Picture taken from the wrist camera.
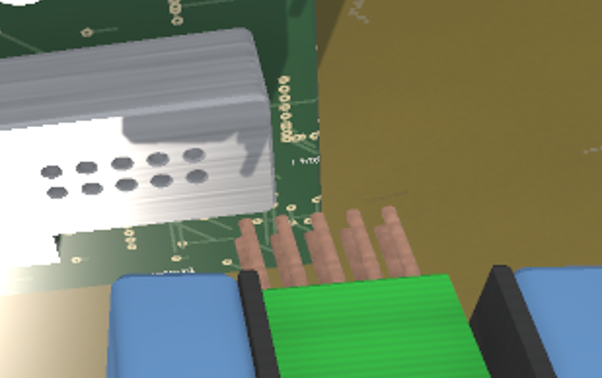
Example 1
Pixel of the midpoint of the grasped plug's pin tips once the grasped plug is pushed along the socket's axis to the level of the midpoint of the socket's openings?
[306, 196]
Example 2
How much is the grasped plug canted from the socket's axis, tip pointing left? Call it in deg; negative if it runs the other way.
3
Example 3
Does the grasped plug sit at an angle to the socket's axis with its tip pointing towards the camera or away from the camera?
Towards
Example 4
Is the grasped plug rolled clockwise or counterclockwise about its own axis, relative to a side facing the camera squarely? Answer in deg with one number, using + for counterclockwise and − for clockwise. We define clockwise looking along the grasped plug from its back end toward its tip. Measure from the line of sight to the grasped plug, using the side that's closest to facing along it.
-18
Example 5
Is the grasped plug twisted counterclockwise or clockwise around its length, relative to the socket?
Clockwise
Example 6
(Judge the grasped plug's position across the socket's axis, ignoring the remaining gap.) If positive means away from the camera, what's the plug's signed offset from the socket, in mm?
+7.7 mm
